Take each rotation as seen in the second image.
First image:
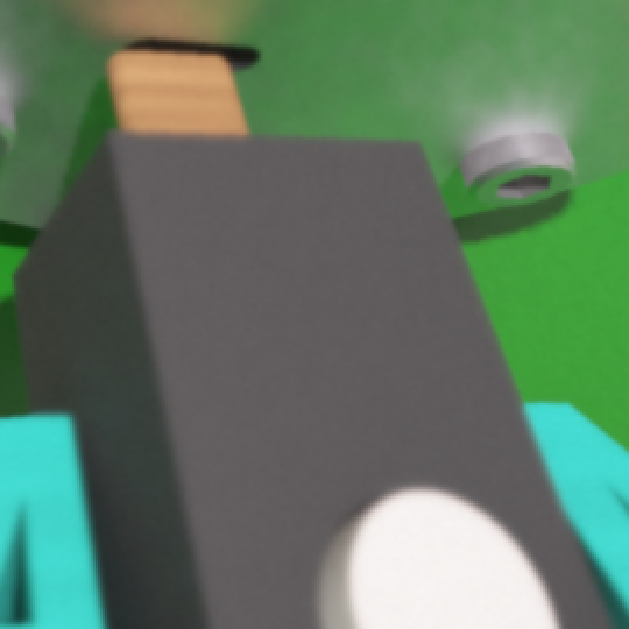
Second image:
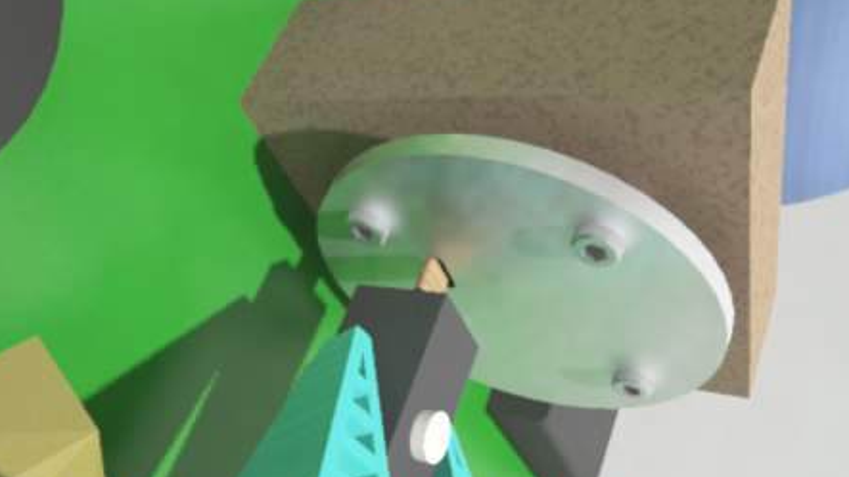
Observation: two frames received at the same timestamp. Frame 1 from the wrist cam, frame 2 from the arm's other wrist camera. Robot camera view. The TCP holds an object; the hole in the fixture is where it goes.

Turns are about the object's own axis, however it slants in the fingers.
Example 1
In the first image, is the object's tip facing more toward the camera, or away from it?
away
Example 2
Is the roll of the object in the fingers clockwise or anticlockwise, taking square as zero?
clockwise
